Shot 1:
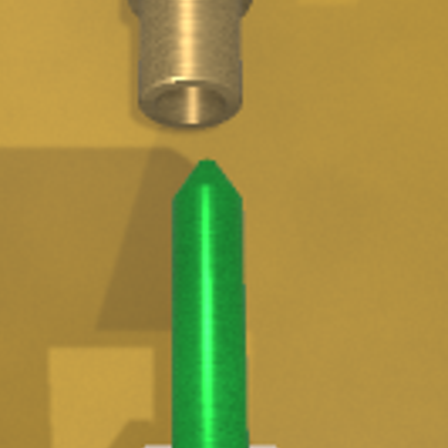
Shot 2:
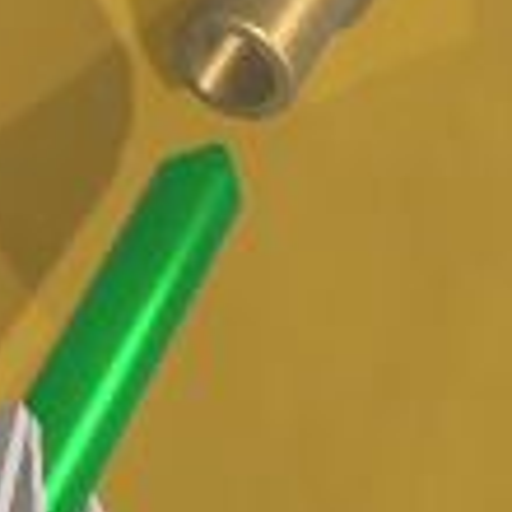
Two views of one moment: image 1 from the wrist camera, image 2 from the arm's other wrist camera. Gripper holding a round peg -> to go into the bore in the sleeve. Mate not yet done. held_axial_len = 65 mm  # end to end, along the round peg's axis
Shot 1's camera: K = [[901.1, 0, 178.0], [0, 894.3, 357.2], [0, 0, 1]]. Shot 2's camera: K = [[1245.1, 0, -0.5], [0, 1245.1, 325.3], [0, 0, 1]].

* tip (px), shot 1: (207, 164)
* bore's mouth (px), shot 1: (190, 105)
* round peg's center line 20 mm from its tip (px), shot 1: (208, 290)
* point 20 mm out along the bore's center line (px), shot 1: (190, 227)
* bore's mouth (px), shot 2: (230, 71)
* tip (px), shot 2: (218, 152)
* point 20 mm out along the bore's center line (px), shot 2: (153, 190)
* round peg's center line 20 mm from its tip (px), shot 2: (146, 282)
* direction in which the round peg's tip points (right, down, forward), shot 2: [0.46, -0.75, 0.47]
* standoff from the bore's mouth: 11.3 mm
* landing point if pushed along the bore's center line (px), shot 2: (260, 85)
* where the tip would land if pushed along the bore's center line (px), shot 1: (206, 95)
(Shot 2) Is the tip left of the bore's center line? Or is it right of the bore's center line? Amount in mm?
3.8 mm right
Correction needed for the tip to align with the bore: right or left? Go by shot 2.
left
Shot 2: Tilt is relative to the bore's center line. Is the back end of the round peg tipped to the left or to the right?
right
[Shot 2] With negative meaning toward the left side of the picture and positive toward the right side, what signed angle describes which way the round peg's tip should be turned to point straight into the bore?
+2.5°
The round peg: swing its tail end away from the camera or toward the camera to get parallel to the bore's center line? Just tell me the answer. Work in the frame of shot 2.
away
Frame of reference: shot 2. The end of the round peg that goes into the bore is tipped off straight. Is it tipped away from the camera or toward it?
away
